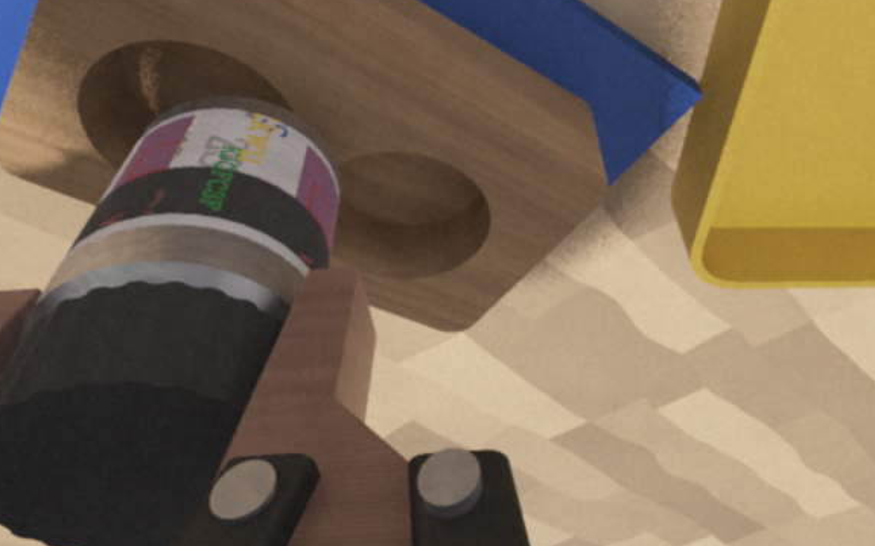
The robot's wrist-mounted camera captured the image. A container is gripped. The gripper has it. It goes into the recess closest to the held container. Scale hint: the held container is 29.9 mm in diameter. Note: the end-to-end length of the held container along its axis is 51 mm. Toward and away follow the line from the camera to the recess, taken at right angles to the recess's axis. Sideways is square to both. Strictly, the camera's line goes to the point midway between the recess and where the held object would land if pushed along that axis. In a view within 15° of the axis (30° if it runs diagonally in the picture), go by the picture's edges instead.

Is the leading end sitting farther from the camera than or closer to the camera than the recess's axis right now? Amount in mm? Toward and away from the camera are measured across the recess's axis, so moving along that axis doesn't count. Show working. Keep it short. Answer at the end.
Leading end at (243, 172), recess at (194, 131)
Gap along the axis ≈ 4.3 mm
Pushed straight in, it lands at (251, 154)
Its miss has a component of 1.0 px farther from the camera
Scale that way ≈ 4.62 px/mm
Offset = 1.0 / 4.62 = 0.2 mm
Answer: farther, 0.2 mm
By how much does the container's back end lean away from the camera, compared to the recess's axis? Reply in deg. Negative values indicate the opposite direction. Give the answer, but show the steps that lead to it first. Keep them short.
If it were straight, the container would be seen about 44° from end-on
It's seen about 37° from end-on
Its back end leans 44 - 37 = 7° closer to the camera, so its leading end points farther from the camera
Answer: -7
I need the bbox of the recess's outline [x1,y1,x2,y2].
[78, 40, 301, 205]
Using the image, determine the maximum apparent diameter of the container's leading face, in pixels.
176 px
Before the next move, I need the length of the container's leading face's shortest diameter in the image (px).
130 px
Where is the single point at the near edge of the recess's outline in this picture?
(228, 55)
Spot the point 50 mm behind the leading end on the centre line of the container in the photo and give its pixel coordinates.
(137, 468)
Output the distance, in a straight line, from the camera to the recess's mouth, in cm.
11.8 cm
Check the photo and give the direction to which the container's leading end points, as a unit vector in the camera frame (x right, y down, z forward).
[-0.18, -0.54, 0.82]
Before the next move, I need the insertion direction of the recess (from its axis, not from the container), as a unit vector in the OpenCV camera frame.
[-0.08, -0.62, 0.78]
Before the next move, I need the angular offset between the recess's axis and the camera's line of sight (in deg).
43°
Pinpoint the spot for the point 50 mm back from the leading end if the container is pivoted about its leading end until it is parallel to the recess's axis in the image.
(102, 497)
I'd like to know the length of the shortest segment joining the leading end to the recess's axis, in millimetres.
9.1 mm
